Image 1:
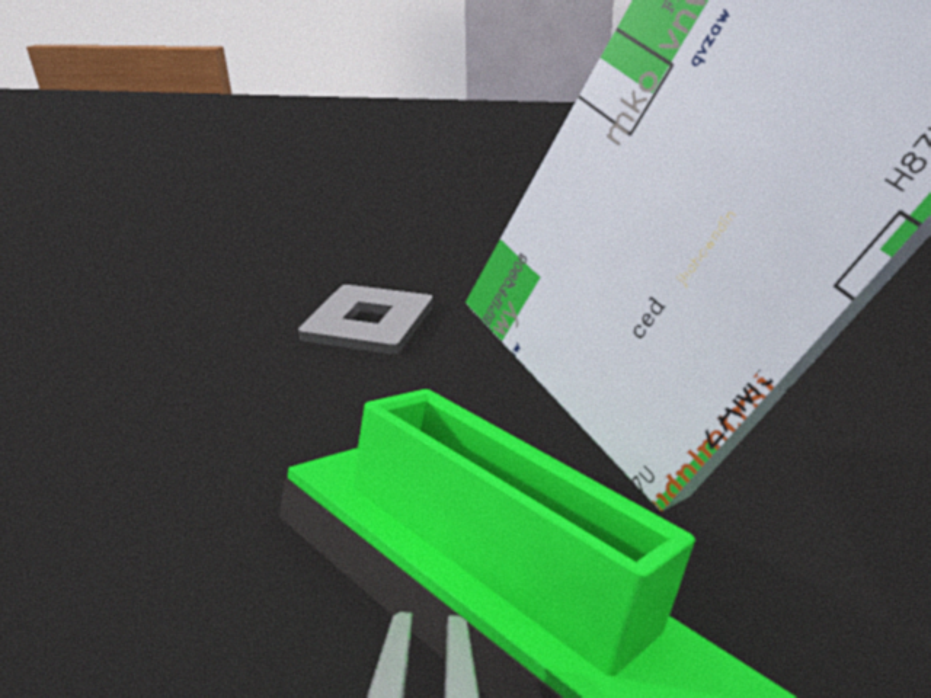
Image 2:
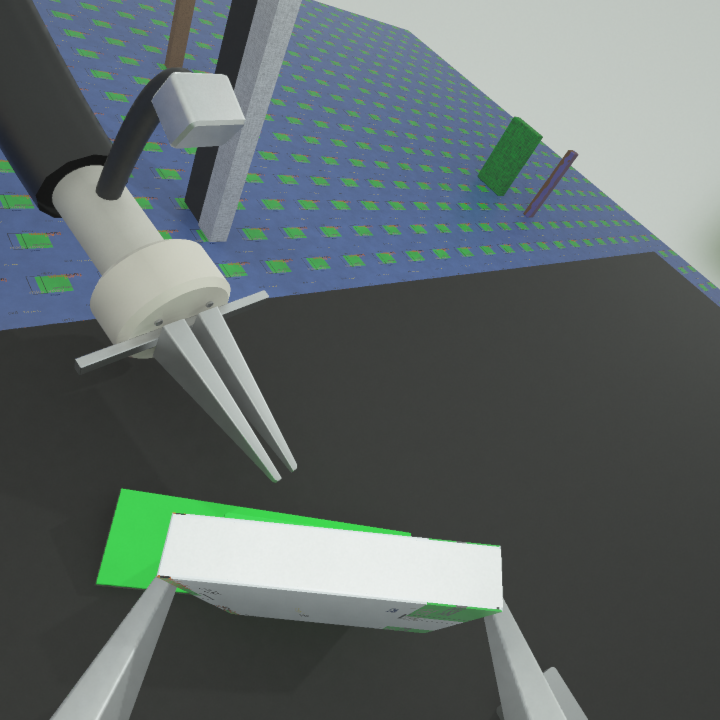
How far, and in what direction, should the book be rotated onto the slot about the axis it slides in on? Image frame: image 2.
1.8 degrees counterclockwise
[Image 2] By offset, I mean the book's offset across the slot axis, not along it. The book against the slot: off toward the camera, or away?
toward the camera
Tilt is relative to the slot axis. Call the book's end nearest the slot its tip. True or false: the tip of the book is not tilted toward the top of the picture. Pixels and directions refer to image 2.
True
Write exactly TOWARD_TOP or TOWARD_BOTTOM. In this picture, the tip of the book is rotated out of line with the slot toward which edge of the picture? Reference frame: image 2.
TOWARD_BOTTOM
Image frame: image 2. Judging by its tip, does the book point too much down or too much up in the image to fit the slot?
down
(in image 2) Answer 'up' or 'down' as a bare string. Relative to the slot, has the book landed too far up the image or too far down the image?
down
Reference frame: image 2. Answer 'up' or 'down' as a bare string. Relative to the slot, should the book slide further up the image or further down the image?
up
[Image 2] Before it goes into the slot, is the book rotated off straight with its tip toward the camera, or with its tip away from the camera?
It's rotated with its tip away from the camera.
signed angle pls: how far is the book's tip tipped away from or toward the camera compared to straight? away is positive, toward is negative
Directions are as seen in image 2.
+19.7°
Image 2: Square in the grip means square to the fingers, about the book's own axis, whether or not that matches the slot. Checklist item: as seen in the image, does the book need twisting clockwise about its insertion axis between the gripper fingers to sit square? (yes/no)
No
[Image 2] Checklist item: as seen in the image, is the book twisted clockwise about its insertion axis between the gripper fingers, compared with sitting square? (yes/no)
Yes
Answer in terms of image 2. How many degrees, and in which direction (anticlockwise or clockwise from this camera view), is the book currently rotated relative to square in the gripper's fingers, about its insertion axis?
1.8°, clockwise
